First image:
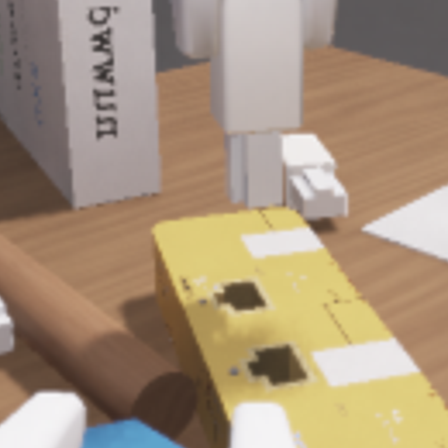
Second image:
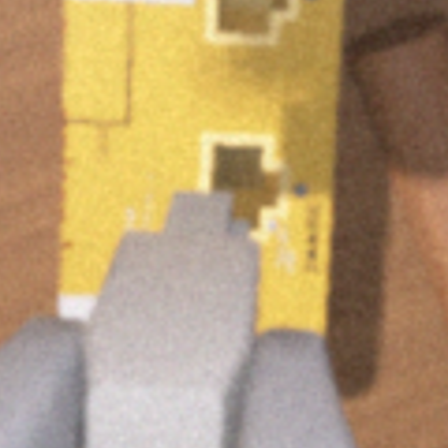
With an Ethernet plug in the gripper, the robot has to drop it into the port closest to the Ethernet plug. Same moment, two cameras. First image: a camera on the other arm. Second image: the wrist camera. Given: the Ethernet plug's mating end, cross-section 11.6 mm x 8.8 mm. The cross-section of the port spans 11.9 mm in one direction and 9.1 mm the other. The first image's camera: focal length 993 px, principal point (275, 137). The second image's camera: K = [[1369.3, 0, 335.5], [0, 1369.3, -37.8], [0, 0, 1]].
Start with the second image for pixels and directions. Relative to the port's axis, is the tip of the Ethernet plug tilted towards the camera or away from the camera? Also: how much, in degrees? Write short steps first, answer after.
Tip at (201, 239)
30 mm back along its center line: (172, 365)
If it were straight, that would be at (172, 365)
The difference has a component of 0.0 px towards the camera
At about 10.06 px/mm, that's 0.0 / 10.06 = 0.0 mm
Its tail end leans asin(0.0 / 30) = 0° that way
Answer: 0°
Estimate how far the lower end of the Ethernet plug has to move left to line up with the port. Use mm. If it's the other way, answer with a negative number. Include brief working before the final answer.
Tip at (201, 239), port at (235, 187)
Gap along the axis ≈ 22.0 mm
Pushed straight in, it lands at (216, 173)
Its miss has a component of 21.4 px left
Scale that way ≈ 7.73 px/mm
Offset = 21.4 / 7.73 = 2.8 mm
Answer: -2.8
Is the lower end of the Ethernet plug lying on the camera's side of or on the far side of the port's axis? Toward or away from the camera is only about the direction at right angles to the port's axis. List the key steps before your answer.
The second image: tip at (201, 239), port at (235, 187)
The first image: tip at (257, 196), port at (244, 295)
Let g be the gap along the axis, d the offset away from the second image's camera, and s the offset to the right in the second image
s ≈ -2.8 mm
In the second image it looks 6.4 mm out along the axis: 0.35 g + 0.94 d + 0.02 s = 6.4
In the first image it looks 18.8 mm out along the axis: 0.88 g + 0.47 d - 0.04 s = 18.8
Solving: g = 21.9 mm, d = -1.3 mm
Answer: camera's side
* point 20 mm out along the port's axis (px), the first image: (242, 203)
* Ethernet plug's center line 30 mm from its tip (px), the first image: (254, 43)
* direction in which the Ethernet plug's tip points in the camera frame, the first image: [0.01, 0.94, 0.33]
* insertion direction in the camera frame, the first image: [0.01, 0.94, 0.33]
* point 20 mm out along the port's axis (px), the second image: (224, 247)
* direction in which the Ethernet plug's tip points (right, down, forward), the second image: [-0.01, -0.19, 0.98]
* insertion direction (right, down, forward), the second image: [-0.01, -0.19, 0.98]
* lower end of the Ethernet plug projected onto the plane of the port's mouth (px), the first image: (258, 298)
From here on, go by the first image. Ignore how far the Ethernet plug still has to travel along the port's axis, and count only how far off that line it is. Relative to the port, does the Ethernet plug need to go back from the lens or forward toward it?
Back from the lens, 1.1 mm.
